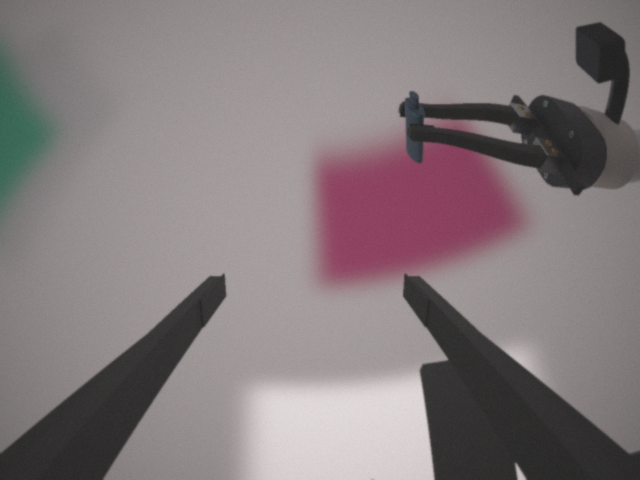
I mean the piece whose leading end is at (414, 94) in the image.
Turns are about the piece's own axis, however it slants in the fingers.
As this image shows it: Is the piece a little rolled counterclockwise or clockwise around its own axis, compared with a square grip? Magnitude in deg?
Counterclockwise, 12.7 deg
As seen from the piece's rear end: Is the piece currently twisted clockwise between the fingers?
Yes
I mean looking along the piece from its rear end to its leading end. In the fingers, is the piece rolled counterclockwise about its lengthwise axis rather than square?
No
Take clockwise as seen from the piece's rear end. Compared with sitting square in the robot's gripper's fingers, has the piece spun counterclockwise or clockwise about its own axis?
Clockwise
